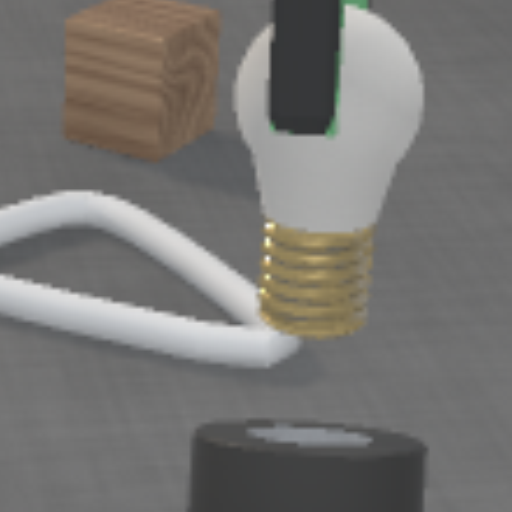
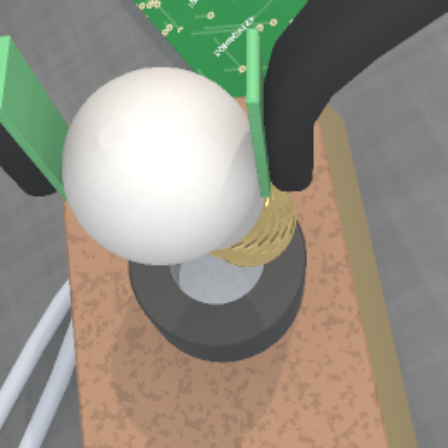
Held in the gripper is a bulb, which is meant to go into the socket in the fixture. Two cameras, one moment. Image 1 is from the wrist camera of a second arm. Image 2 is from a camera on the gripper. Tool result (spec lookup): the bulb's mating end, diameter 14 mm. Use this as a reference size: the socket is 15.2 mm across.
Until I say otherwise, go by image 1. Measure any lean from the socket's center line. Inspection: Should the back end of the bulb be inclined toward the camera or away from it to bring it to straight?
The back end should be inclined 19.6° away from the camera.
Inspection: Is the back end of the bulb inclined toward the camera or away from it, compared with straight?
The back end is inclined 19.6° toward the camera.
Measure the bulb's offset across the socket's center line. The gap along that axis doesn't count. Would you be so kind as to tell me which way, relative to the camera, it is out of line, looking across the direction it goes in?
Away from the camera
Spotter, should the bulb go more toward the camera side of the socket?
Yes
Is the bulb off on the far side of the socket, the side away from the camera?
Yes
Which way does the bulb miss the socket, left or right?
left
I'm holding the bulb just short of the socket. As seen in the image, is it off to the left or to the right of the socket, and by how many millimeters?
To the left, 0.7 mm
